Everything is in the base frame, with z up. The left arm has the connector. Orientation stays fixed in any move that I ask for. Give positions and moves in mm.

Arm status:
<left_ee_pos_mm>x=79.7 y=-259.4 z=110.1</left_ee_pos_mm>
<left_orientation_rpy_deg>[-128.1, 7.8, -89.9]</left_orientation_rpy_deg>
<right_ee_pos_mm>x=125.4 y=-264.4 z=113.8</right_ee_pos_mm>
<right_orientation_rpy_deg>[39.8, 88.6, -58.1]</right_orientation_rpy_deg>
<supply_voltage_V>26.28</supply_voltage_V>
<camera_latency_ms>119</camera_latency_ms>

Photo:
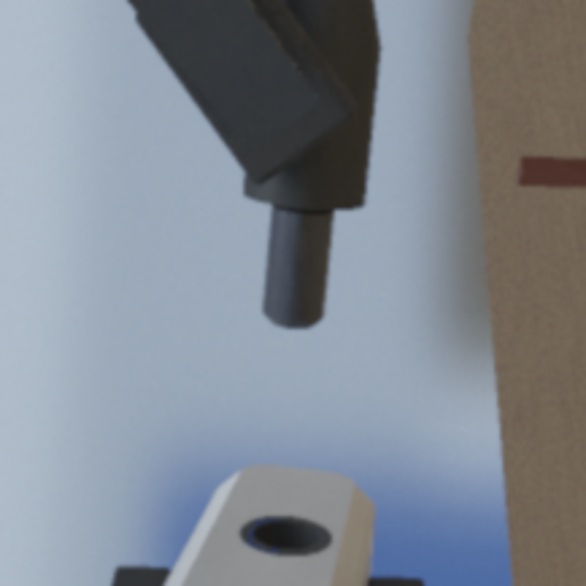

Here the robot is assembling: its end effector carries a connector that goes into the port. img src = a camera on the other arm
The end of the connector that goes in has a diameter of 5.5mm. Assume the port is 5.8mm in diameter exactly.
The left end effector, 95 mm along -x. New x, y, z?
x=-15.3 y=-259.4 z=110.1

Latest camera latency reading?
119 ms
